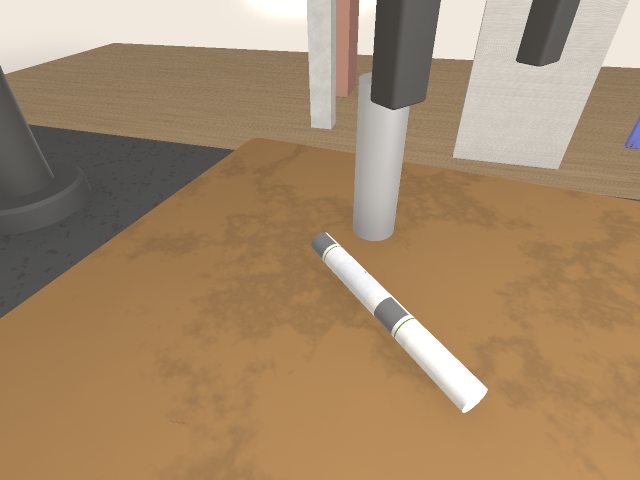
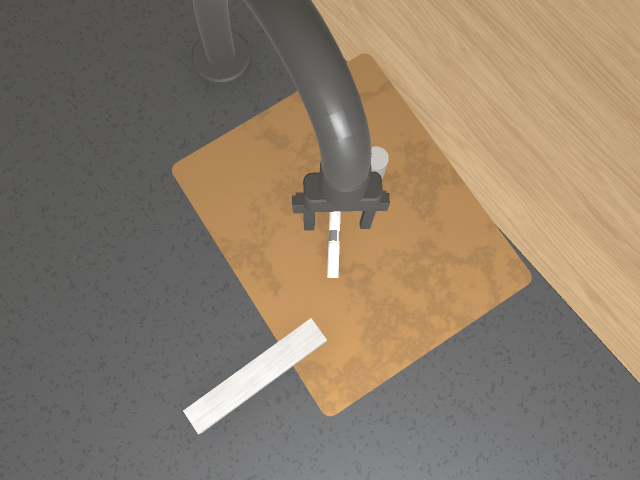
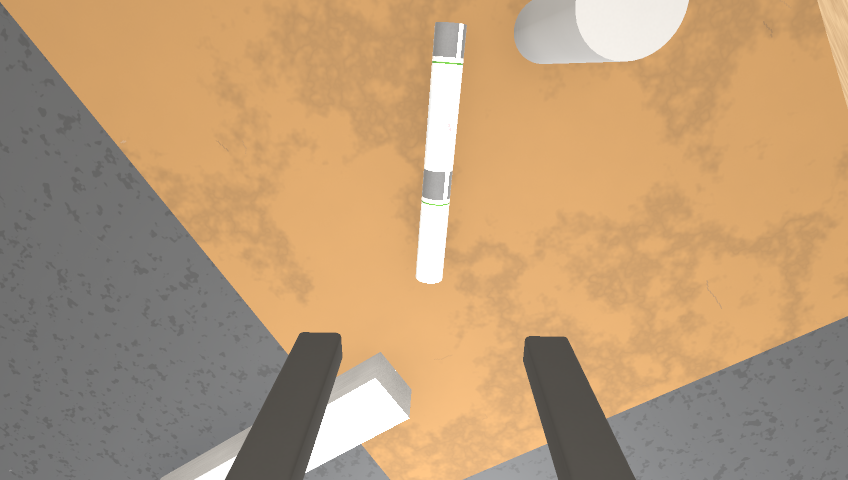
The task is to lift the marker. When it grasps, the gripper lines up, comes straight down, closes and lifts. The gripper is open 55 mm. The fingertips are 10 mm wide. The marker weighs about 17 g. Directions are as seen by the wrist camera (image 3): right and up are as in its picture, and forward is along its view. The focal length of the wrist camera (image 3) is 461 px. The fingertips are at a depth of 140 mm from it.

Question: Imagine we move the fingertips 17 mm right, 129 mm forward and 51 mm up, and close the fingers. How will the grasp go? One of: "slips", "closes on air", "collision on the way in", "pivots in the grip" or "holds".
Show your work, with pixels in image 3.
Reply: Open fingertips: (410, 208) and (505, 209)
Their height above the table: 3 mm
Way in: clear.
The fingers overlap it by 13 mm from their tips.
Width at the pads: 16 mm
Once gripped, the pads press on it head-on.
Weight: about 17 g
Center of mass: (438, 163), 29 mm horizontally from the middle of where it's gripped
The pads can hold that.
Answer: holds
